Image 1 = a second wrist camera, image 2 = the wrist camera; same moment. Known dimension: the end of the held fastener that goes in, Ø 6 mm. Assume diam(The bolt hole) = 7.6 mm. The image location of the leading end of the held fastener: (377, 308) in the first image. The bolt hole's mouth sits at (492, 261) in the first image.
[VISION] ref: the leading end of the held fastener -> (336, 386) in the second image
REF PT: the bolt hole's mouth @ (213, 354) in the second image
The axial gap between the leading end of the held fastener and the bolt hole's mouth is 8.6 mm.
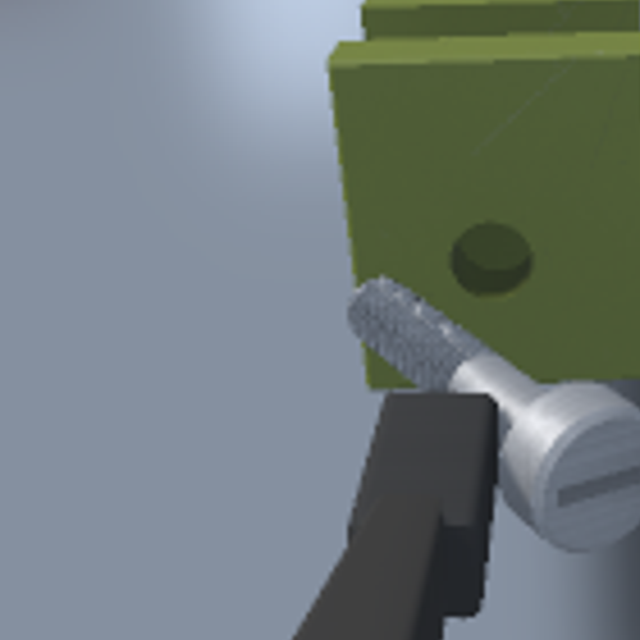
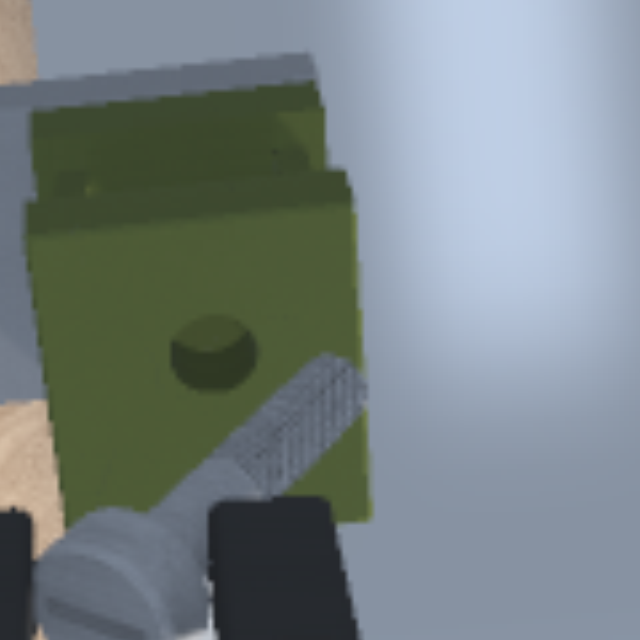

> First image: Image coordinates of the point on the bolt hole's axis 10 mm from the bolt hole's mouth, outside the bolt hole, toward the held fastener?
(484, 303)
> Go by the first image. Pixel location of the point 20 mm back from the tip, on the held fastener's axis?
(492, 397)
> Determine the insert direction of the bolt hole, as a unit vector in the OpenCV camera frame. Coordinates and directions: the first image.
[-0.05, -0.45, 0.89]
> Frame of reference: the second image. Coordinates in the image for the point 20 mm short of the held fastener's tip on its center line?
(214, 506)
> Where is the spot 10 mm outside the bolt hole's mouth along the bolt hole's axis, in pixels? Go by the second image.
(222, 414)
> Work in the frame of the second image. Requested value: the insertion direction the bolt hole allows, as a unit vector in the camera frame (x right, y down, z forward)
[-0.04, -0.44, 0.90]
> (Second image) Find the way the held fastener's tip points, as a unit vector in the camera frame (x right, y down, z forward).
[0.51, -0.38, 0.77]
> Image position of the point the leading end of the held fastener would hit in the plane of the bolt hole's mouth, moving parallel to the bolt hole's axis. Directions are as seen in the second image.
(323, 336)
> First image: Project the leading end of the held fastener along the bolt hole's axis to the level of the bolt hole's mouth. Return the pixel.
(389, 272)
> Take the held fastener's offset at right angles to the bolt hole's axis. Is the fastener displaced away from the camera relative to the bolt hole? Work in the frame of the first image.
Yes
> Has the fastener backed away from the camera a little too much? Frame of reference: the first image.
Yes
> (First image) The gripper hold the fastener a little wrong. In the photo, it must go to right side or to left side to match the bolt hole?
Right side
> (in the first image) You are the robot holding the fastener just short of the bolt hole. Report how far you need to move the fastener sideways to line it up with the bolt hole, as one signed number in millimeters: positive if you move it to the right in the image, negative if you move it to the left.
+9 mm
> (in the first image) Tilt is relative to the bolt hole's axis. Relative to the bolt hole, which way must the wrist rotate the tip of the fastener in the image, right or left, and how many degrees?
Right, 32 degrees
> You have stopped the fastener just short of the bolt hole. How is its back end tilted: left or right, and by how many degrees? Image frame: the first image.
Right, 32°
